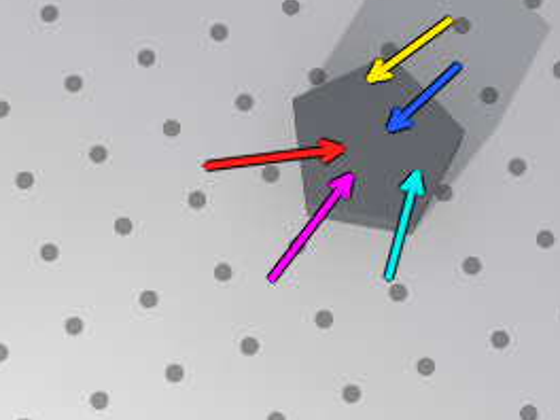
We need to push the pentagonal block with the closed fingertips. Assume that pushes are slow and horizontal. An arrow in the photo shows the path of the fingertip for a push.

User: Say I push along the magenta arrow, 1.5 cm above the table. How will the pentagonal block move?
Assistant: It slides along with almost no turn.

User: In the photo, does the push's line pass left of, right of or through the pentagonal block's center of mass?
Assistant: Through it

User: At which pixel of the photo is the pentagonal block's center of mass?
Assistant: (372, 148)

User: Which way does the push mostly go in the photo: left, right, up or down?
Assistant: up
